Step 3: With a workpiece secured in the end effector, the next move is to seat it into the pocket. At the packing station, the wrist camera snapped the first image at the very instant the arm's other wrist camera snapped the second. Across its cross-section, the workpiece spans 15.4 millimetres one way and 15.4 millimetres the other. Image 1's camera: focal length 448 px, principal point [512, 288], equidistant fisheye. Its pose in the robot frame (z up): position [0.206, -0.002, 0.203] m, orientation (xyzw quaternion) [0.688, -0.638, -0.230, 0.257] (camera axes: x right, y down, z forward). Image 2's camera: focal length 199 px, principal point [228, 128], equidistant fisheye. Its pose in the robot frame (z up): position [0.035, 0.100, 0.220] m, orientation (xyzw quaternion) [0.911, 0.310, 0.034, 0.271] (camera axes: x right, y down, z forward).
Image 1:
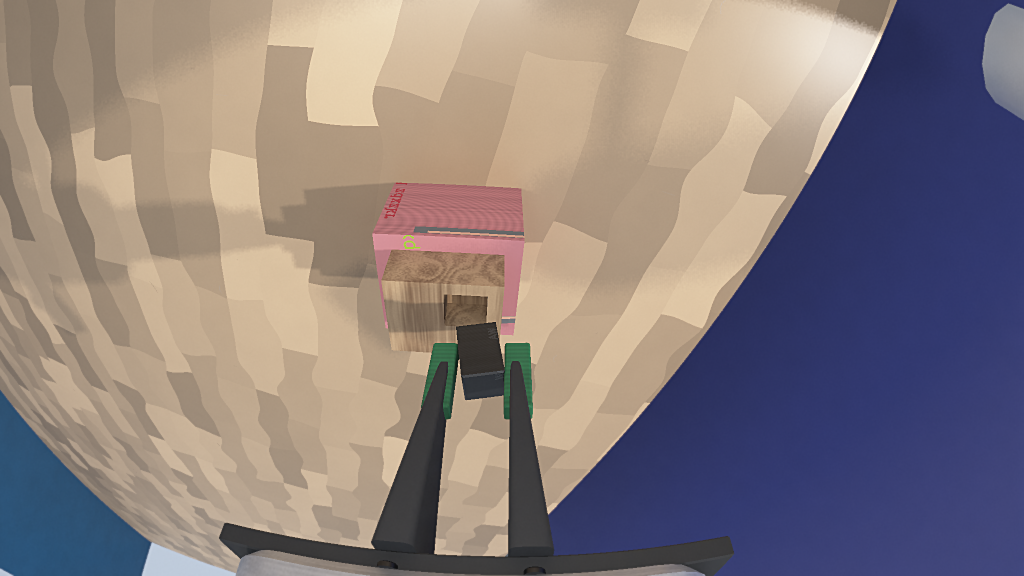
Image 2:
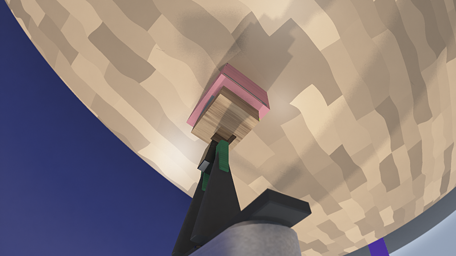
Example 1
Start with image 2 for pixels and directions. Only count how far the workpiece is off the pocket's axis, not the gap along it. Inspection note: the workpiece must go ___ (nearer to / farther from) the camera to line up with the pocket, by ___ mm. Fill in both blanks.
Nearer to, 4.2 mm

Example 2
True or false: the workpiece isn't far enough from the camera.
False

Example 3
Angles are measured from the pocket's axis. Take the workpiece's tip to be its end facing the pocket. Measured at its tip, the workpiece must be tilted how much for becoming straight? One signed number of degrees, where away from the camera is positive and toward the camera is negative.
+7°

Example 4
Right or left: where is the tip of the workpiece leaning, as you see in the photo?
right

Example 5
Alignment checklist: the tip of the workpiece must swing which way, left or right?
left
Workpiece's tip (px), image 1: [477, 336]
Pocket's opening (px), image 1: [465, 311]
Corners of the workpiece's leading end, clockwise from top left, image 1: [457, 326], [494, 321], [495, 345], [461, 349]
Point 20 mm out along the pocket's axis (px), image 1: [462, 347]
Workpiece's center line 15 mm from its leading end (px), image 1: [481, 365]
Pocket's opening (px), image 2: [223, 137]
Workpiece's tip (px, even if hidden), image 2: [216, 148]
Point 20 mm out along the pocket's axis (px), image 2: [220, 151]
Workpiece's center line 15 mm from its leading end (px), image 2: [212, 160]
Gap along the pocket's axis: 12.0 mm
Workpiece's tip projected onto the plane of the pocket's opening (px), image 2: [218, 140]
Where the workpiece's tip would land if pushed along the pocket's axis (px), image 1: [478, 315]

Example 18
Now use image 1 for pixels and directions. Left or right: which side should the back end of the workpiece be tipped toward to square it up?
Left

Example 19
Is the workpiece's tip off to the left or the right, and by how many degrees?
The left, 9°
